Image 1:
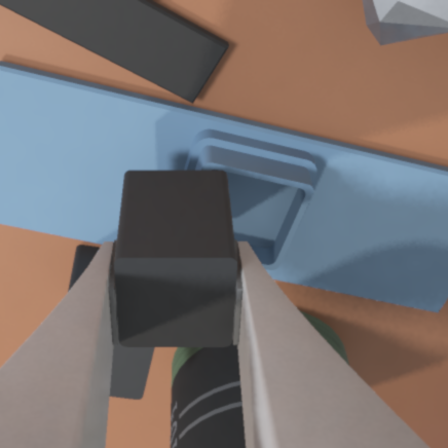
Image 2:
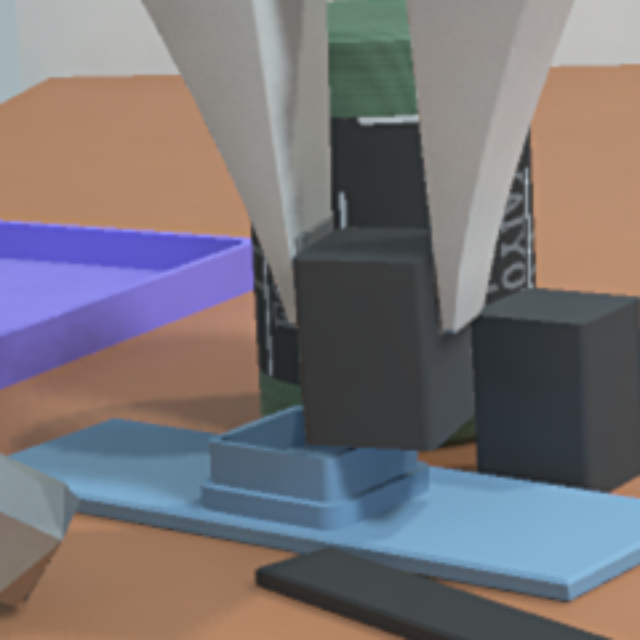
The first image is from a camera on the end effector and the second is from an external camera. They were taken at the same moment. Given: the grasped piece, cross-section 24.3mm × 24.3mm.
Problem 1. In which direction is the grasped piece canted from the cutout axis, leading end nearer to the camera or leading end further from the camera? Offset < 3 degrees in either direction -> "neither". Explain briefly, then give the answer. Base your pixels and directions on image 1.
Leading end at [175, 213]
30 mm back along its center line: [175, 293]
If it were straight, that would be at [174, 297]
The difference has a component of 3.8 px nearer to the camera
At about 3.52 px/mm, that's 3.8 / 3.52 = 1.1 mm
Its rear end leans asin(1.1 / 30) = 2° that way, so its leading end points further from the camera
Answer: neither
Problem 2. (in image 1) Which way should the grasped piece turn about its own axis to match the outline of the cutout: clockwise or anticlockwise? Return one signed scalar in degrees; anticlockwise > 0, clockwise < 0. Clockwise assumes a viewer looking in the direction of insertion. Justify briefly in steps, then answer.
Across its leading end, its midline runs from [125, 213] to [225, 213]
Matched to the cutout, that would run from [126, 202] to [223, 223]
So it's rolled about 15° anticlockwise
Answer: -15
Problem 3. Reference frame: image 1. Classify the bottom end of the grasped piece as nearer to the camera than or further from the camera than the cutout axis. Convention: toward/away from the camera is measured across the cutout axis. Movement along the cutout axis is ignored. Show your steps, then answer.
Image 1: leading end at [175, 213], cutout at [242, 219]
Image 2: leading end at [391, 427], cutout at [312, 431]
Let g be the gap along the axis, d the offset away from image 1's camera, and s the offset to the right in image 1
s ≈ -16.4 mm
In image 1 it looks -3.4 mm out along the axis: 0.6 g + 0.8 d + 0.06 s = -3.4
In image 2 it looks 0.1 mm out along the axis: 0.97 g + 0.25 d + 0.08 s = 0.1
Solving: g = 2.8 mm, d = -5.1 mm
Answer: nearer
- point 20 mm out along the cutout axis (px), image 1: [248, 272]
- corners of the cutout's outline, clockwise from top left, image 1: [208, 167], [308, 190], [273, 266], [181, 247]
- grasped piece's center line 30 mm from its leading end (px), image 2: [380, 263]
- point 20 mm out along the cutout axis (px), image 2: [307, 324]
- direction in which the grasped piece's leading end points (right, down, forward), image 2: [0.08, 0.98, 0.19]
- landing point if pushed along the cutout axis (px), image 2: [391, 442]
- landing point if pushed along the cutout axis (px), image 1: [175, 206]
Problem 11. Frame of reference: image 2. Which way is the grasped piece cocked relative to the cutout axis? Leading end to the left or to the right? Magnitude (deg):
right, 1 degree
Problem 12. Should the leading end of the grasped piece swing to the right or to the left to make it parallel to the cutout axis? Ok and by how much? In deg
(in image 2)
left, 1 degree
